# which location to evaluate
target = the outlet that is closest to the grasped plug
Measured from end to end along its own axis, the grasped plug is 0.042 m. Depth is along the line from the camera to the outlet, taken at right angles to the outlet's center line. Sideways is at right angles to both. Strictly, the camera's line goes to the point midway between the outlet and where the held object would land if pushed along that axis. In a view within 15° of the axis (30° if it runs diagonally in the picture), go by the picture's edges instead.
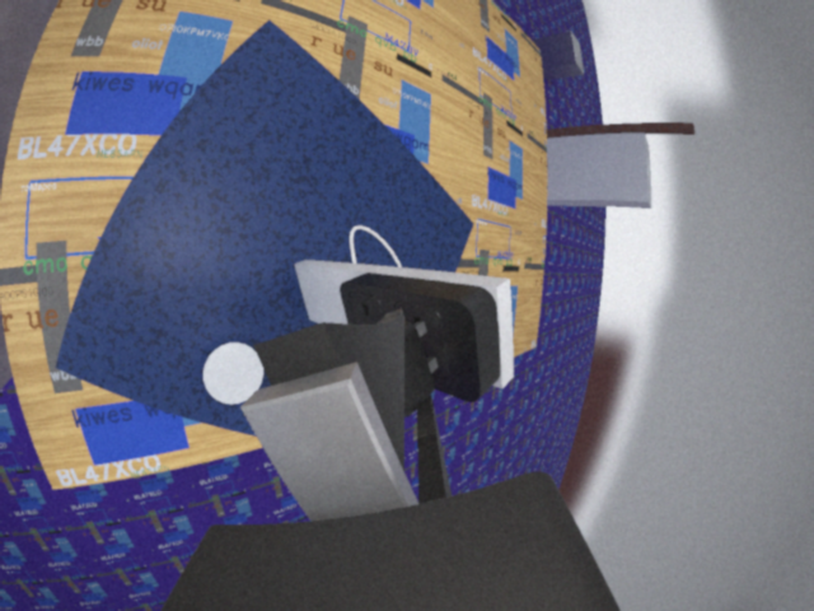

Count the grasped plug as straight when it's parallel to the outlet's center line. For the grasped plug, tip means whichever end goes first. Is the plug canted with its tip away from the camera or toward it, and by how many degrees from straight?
Tip away from the camera, 11.3°
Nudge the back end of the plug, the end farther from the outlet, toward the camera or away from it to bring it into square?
Away from it
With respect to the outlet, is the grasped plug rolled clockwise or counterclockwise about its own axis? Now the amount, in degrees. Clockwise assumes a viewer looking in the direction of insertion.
Counterclockwise, 12.1°
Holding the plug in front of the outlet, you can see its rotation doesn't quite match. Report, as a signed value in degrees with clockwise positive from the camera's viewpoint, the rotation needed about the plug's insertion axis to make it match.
+12.1 degrees
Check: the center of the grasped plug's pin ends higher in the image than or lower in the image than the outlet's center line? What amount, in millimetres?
Lower, 4.4 mm
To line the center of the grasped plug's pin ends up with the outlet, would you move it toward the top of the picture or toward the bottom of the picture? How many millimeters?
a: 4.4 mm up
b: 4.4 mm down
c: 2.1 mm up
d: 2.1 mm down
a
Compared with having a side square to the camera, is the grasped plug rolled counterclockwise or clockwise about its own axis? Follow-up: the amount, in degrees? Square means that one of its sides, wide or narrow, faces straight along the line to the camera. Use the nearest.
Clockwise, 29.3°
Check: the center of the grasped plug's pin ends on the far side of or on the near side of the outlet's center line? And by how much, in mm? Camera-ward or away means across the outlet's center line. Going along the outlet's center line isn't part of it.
Near side, 6.1 mm
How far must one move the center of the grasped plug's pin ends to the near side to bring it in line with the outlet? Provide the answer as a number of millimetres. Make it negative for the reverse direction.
-6.1
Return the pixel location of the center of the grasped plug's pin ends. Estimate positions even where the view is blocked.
(428, 344)
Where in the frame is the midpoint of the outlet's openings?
(420, 340)
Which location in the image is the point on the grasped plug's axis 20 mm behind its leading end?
(409, 361)
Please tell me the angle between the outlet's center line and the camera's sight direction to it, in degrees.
53.0°
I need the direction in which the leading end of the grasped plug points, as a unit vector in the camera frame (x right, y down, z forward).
[0.55, -0.34, 0.76]
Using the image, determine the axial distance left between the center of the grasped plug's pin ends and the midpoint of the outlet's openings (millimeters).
1.5 mm
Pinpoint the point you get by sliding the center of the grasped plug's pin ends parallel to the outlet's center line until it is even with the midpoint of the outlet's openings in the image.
(430, 343)
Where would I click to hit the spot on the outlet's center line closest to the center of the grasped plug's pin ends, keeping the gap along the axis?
(418, 341)
